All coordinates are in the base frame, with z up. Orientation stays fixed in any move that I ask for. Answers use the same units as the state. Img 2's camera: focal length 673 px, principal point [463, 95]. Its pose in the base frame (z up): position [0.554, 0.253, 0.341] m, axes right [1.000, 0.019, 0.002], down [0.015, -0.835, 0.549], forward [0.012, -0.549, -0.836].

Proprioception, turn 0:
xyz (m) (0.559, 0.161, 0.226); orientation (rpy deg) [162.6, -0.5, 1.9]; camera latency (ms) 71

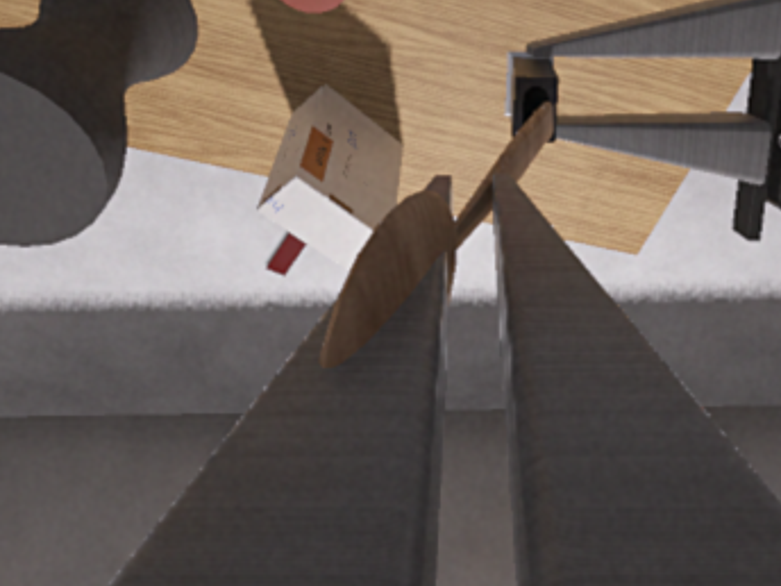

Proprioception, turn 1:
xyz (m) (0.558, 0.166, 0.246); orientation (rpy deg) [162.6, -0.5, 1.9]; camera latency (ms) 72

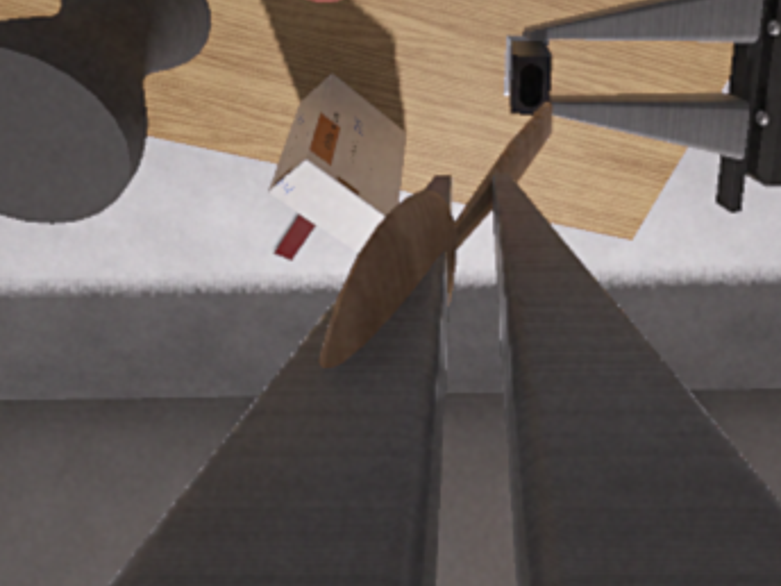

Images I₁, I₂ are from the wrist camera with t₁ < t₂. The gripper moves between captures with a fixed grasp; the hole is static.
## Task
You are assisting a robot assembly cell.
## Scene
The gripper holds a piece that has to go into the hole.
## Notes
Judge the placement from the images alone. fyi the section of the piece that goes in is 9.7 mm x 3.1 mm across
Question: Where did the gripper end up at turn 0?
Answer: (0.559, 0.161, 0.226)
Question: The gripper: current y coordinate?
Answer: 0.166 m
